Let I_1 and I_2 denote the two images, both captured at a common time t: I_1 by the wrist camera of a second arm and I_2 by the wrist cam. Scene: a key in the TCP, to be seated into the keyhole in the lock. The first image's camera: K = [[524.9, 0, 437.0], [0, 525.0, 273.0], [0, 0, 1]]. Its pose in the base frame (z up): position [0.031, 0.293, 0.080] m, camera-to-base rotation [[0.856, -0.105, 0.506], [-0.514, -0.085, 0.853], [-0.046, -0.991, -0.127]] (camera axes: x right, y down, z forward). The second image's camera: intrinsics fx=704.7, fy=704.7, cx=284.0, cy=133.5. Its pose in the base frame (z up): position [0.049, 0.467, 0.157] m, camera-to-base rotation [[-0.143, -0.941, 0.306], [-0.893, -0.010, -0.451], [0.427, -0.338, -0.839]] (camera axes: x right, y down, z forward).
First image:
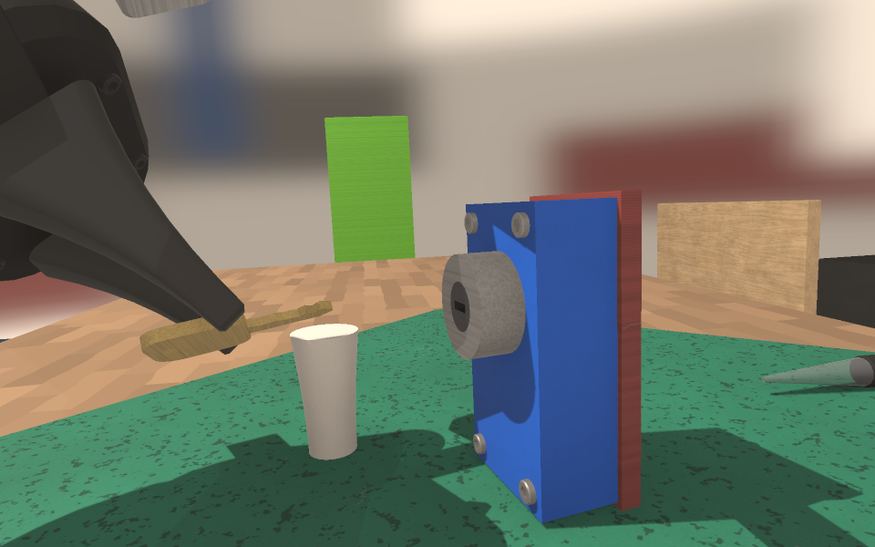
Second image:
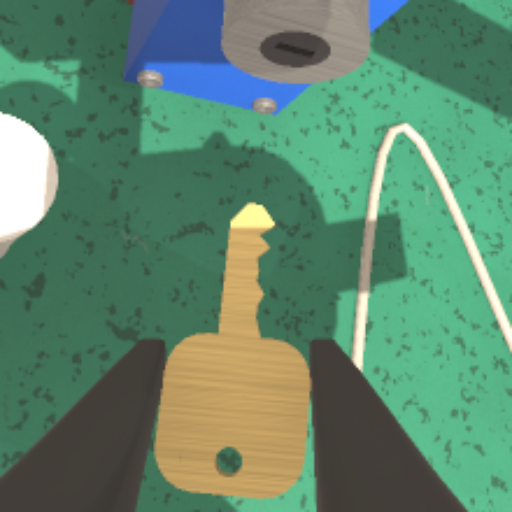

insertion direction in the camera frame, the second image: [0.04, -0.92, 0.39]
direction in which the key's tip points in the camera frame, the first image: [0.92, -0.22, 0.31]
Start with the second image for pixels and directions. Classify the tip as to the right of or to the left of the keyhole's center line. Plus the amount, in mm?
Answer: 6 mm left
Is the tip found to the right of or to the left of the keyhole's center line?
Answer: left
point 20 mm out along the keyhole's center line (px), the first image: (385, 315)
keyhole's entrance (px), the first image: (459, 306)
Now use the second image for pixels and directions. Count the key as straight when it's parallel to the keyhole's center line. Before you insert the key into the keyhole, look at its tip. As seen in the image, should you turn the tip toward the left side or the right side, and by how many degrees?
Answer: The left side, 3 degrees
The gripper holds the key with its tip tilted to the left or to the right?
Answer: The tip is tilted to the right.
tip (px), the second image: (255, 205)
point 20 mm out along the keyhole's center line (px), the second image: (291, 149)
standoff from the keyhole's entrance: 32 mm
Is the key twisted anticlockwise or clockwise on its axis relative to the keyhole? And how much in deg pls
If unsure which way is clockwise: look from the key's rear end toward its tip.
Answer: 25° anticlockwise
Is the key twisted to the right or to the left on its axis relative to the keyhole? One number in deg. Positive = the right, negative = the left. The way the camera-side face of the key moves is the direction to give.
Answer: -25
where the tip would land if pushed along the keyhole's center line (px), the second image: (265, 33)
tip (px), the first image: (331, 305)
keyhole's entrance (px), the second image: (295, 49)
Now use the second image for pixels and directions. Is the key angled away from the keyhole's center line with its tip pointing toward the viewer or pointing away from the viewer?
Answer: toward
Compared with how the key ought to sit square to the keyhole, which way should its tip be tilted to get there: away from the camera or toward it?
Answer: Away from the camera
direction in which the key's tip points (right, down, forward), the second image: [0.09, -0.96, 0.27]
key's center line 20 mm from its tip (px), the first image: (249, 325)
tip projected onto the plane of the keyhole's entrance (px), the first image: (449, 293)
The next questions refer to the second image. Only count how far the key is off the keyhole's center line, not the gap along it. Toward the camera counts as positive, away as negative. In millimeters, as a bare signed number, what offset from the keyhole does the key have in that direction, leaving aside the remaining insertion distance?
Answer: 5
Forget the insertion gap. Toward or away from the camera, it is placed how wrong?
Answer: Too much toward the camera
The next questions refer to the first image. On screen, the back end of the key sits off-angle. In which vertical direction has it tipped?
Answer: Down
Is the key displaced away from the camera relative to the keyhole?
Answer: Yes
